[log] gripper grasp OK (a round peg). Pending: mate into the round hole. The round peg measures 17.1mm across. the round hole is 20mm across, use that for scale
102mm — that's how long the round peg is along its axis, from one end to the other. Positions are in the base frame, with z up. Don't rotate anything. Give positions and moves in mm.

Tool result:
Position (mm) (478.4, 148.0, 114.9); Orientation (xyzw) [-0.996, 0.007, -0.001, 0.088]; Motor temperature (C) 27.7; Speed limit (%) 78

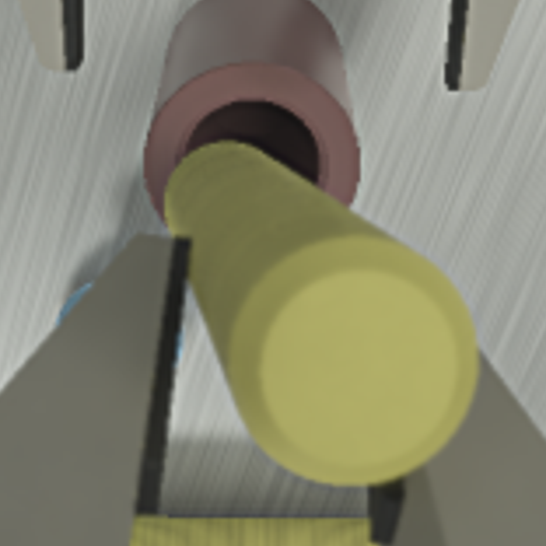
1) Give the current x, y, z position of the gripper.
(478.4, 148.0, 114.9)
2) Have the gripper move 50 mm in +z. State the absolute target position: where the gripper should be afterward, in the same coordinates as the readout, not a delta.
(478.4, 148.0, 164.9)
